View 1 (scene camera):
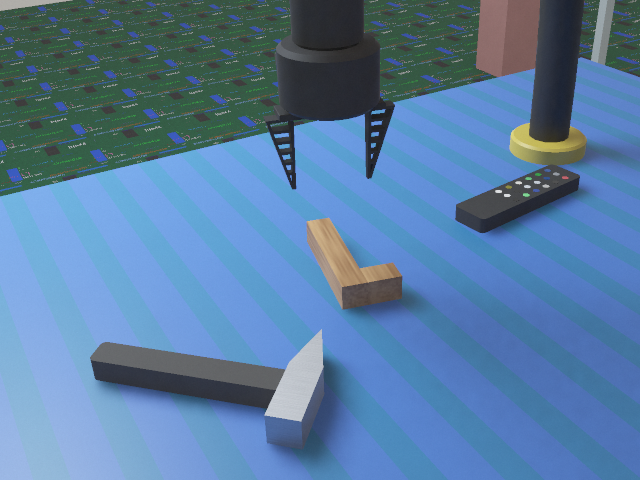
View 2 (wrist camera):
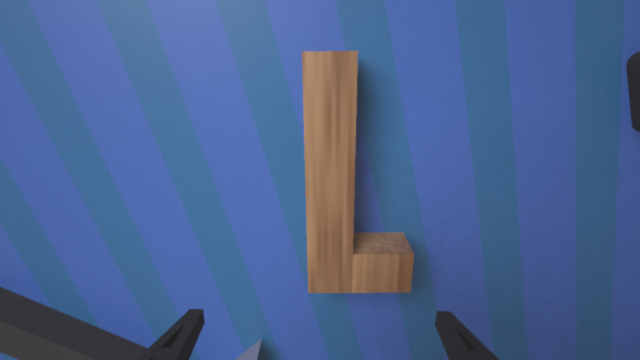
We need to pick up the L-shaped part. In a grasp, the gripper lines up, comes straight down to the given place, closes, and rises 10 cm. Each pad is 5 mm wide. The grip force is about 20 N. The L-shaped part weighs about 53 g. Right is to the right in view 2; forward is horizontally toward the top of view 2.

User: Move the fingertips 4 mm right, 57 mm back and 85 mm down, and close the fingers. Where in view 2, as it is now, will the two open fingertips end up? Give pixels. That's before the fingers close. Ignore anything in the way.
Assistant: (271, 291) and (382, 292)

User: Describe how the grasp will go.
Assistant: The fingers miss it, and close on air.
